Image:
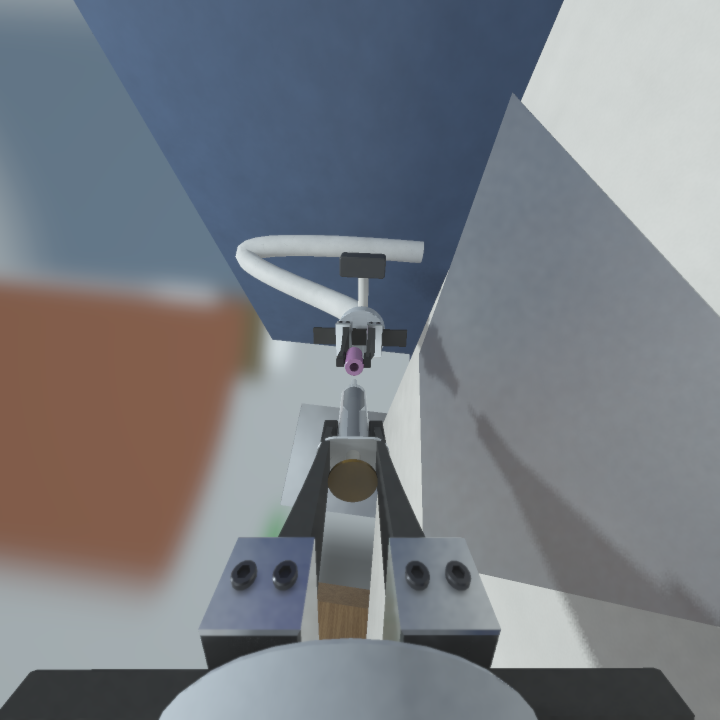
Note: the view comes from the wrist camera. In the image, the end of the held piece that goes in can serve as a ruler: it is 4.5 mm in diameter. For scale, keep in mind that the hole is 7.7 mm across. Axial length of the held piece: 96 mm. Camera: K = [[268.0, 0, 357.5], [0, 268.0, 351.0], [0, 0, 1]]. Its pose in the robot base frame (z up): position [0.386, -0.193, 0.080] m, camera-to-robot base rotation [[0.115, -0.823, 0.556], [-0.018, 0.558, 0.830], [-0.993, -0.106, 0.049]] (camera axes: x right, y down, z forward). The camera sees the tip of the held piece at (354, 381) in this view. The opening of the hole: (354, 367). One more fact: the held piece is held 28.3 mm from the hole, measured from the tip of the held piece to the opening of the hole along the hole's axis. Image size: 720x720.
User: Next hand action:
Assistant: It's lined up and straight, so guide it straight in.
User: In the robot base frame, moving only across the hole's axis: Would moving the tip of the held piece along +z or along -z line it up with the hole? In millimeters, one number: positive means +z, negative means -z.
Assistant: 0
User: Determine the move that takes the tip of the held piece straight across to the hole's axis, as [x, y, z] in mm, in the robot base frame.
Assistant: [0.0, 0.0, 0.0]
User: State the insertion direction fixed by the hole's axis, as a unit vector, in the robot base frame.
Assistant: [0.77, 0.63, 0.09]
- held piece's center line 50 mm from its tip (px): (353, 418)
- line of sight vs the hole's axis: 20.5 degrees
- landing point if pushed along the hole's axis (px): (354, 367)
